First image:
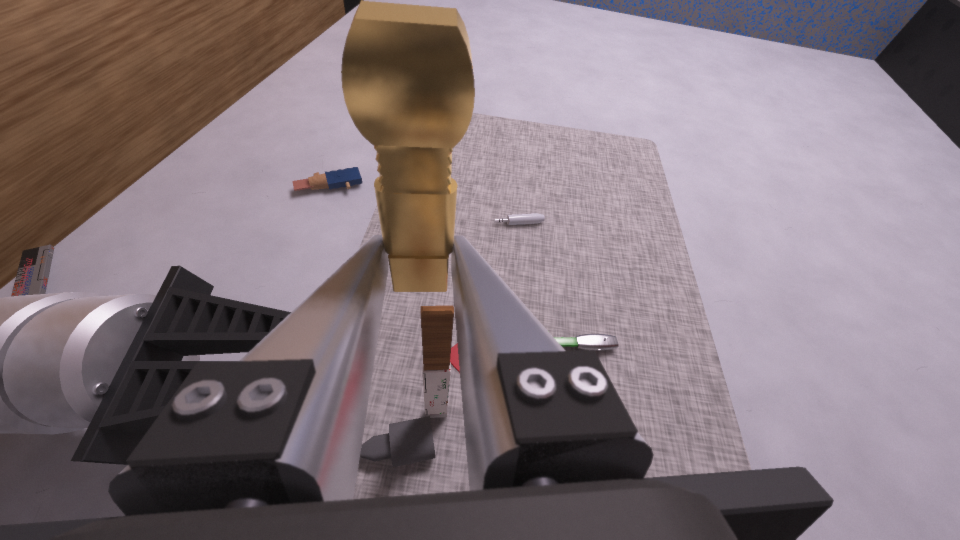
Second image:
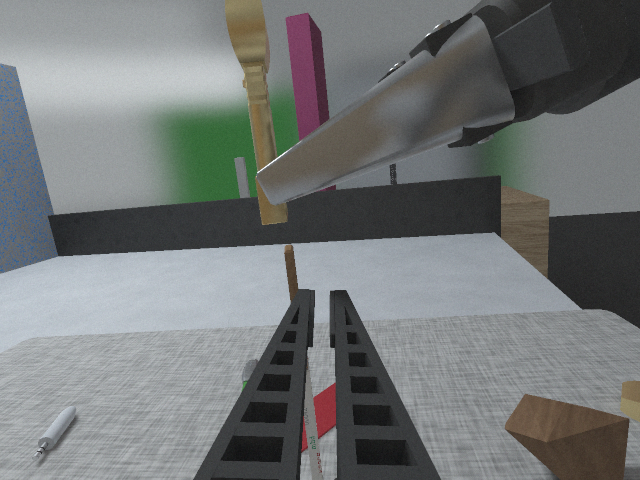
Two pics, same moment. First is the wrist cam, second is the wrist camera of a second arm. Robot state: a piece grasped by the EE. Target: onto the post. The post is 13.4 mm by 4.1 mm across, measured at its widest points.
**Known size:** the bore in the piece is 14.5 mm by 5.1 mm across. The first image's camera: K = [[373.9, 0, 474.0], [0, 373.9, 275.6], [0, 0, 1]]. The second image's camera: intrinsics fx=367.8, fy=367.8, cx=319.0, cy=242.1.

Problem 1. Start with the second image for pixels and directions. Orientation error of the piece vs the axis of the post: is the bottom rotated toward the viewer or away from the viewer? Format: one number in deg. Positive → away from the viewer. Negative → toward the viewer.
0
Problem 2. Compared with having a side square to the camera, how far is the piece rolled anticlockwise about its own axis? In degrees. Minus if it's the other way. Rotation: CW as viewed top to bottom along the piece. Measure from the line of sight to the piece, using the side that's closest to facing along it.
-4
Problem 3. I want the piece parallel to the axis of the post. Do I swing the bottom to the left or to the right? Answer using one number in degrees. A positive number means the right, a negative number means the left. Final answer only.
0
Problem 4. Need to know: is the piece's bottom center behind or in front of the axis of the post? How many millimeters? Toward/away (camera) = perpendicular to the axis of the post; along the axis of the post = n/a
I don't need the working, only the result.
6.2 mm in front
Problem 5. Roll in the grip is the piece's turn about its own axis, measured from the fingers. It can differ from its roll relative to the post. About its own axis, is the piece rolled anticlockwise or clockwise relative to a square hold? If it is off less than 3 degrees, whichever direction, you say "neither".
neither
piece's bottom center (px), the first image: (420, 280)
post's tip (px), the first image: (437, 308)
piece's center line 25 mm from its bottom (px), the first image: (418, 235)
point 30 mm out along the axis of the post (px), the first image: (437, 261)
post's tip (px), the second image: (288, 247)
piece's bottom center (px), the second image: (275, 220)
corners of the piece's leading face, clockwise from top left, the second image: (265, 218), (288, 215), (287, 222), (261, 225)
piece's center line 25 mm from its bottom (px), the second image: (267, 160)
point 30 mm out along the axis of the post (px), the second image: (280, 180)
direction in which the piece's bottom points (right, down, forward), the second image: [0.11, 0.97, 0.21]
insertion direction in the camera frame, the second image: [0.10, 0.97, 0.21]
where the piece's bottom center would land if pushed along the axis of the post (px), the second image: (280, 251)
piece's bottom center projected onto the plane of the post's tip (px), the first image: (421, 301)
